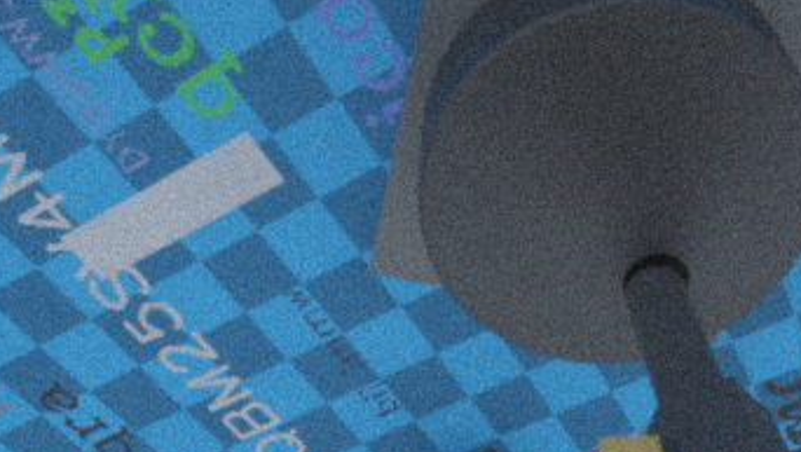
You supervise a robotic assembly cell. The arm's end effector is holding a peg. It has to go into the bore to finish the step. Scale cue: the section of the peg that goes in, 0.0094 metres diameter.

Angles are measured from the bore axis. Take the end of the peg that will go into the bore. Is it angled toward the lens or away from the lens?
Away from the lens

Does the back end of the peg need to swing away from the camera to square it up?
Yes

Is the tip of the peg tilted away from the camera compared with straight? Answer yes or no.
yes

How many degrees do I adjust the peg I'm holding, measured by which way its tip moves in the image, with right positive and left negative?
4°

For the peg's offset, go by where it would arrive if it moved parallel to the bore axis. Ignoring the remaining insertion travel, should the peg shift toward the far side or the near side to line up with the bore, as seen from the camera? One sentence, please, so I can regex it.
It should shift toward the near side.

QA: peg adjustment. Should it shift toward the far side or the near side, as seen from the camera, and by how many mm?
Near side, 1 mm

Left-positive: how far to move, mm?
-1 mm
